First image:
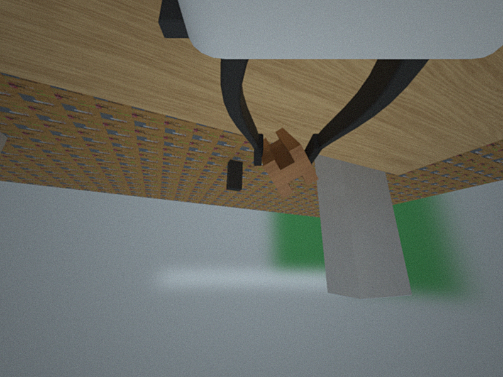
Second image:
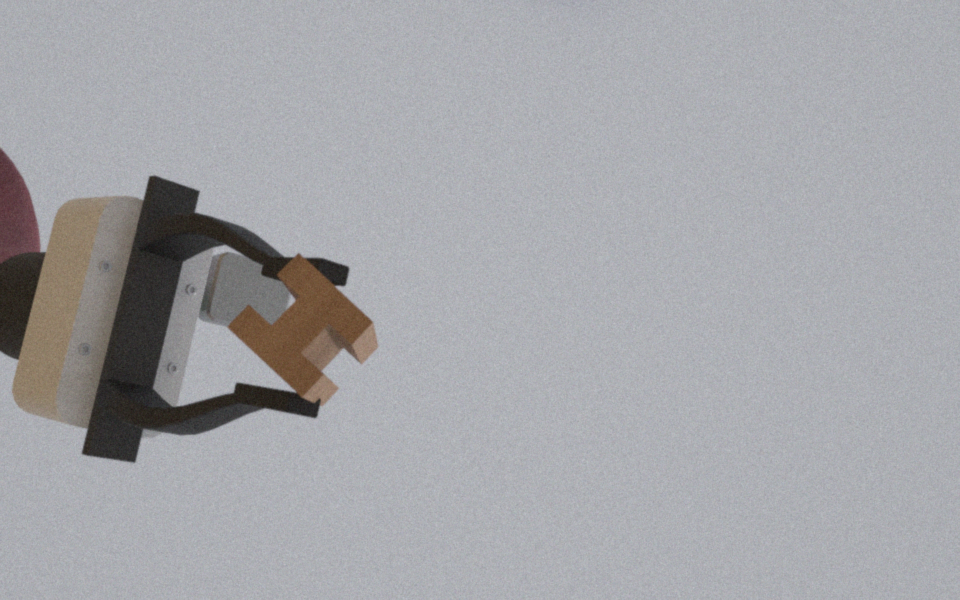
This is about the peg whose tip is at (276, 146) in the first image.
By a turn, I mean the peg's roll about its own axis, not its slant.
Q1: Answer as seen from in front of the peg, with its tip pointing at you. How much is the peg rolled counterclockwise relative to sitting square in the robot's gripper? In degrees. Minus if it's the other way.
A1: -31.3
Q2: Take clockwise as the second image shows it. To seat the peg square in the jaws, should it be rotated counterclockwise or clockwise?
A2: Counterclockwise
